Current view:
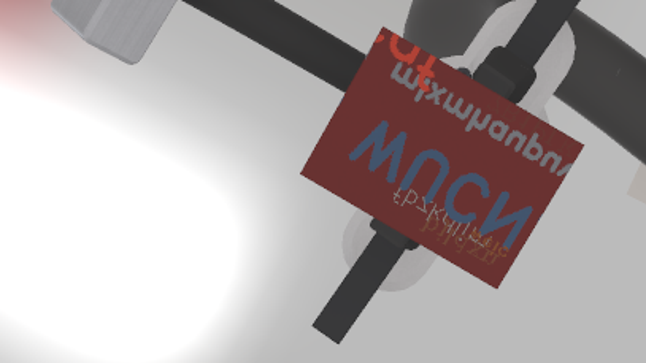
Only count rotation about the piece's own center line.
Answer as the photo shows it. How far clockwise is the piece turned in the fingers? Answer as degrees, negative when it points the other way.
-5
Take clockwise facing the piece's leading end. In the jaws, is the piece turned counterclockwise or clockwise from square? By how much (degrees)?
5° counterclockwise
